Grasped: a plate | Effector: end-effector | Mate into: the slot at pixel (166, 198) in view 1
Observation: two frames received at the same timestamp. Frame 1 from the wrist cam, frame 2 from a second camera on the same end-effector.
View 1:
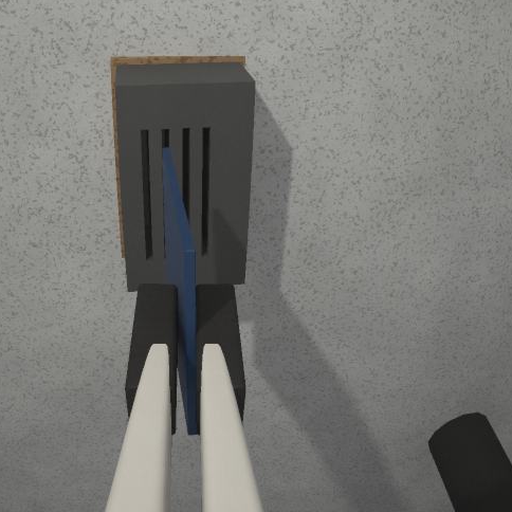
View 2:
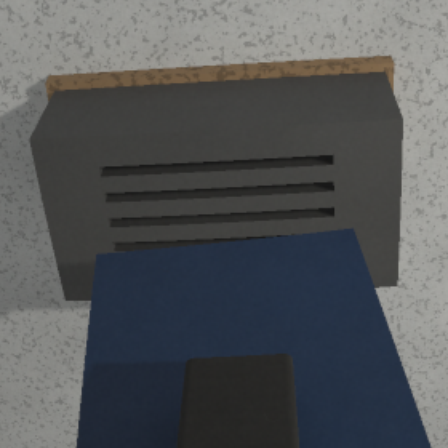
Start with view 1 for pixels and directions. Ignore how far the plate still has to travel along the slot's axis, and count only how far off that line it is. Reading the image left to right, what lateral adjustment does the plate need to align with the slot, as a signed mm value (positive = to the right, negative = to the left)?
+1.0 mm
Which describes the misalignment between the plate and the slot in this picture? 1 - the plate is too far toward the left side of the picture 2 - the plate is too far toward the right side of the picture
1
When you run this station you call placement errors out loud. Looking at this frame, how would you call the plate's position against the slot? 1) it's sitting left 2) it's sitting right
1
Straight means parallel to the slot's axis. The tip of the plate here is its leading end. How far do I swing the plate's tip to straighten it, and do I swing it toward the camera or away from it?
5°, toward the camera
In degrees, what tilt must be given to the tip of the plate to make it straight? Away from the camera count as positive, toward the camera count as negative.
-5°
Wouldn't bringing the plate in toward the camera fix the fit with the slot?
No
